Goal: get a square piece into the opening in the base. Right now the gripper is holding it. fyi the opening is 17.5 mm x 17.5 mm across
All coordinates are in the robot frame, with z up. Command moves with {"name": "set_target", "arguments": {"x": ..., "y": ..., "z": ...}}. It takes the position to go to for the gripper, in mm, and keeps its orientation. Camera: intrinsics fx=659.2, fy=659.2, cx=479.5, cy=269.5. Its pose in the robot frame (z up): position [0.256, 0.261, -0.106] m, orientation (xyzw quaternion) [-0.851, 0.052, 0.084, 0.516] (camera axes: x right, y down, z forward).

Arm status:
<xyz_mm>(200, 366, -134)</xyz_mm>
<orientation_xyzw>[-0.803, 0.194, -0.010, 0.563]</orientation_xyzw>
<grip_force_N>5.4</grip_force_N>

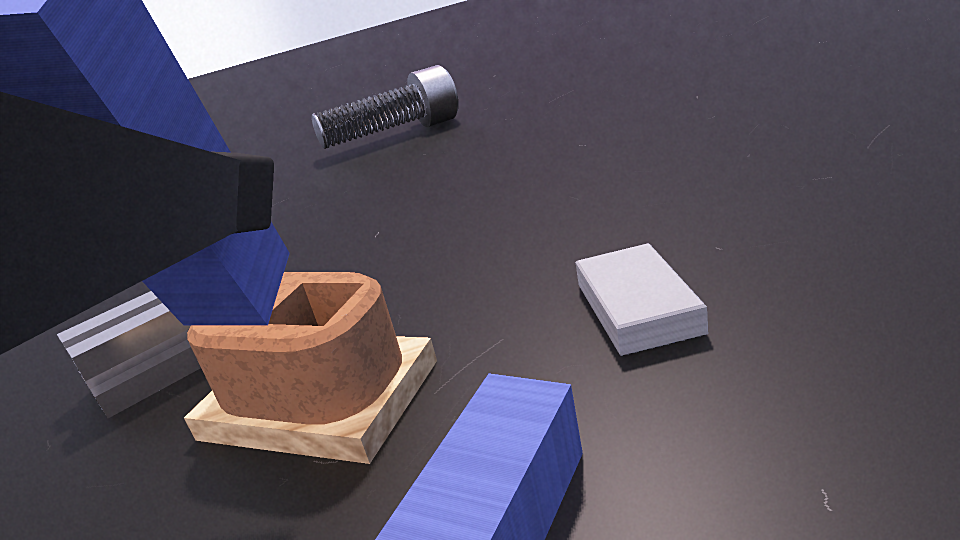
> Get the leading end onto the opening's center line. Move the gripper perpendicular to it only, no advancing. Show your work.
Now at (200, 366, -134)
Move by (8, 13, 0)
x: 200 + 8 = 208
y: 366 + 13 = 379
z: -134 + 0 = -134
=> {"name": "set_target", "arguments": {"x": 208, "y": 379, "z": -134}}
